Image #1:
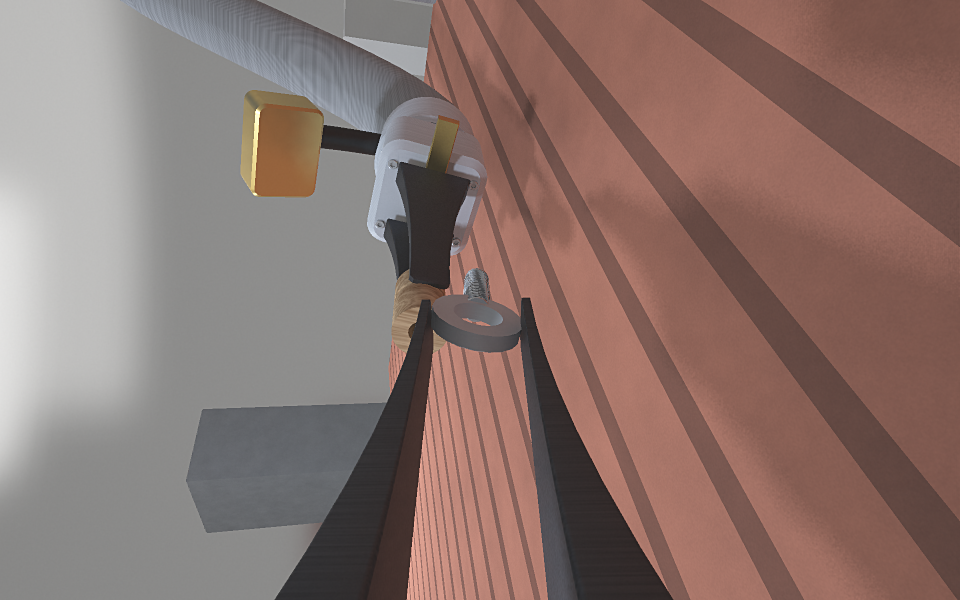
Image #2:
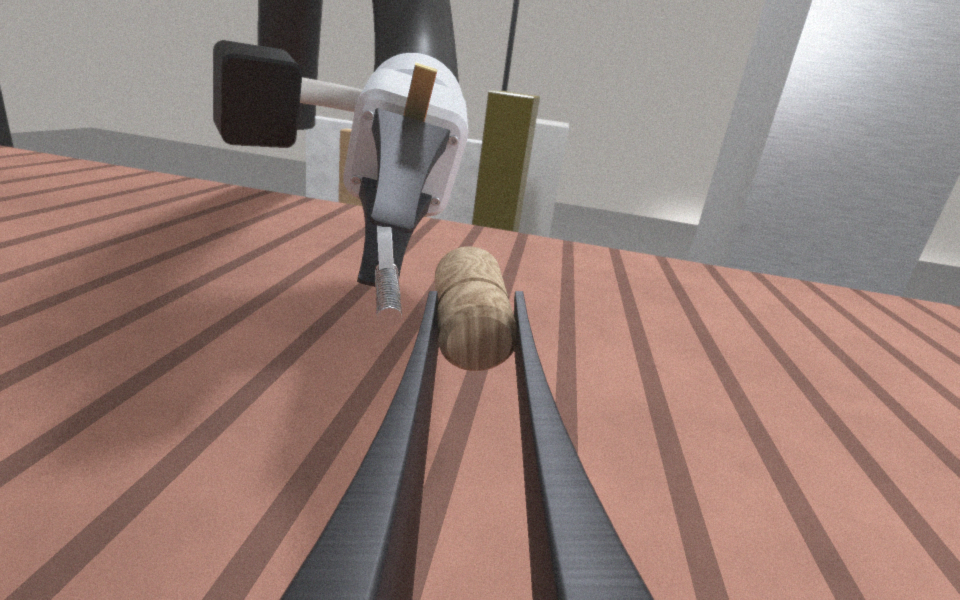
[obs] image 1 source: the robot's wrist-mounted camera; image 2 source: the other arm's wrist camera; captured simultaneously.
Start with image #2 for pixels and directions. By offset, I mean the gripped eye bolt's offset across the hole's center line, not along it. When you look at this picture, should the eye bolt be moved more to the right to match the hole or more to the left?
right
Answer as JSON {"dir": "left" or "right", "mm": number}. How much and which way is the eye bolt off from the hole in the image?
{"dir": "left", "mm": 23.8}
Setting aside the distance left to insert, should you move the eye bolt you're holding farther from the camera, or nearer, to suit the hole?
Nearer
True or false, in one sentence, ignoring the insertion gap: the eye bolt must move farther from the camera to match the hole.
False, it must not move farther from the camera.
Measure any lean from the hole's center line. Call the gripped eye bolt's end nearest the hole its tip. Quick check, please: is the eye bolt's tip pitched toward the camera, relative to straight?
No
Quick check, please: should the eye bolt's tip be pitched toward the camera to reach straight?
Yes
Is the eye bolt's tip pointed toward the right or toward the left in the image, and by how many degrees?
Toward the right, 4.3°
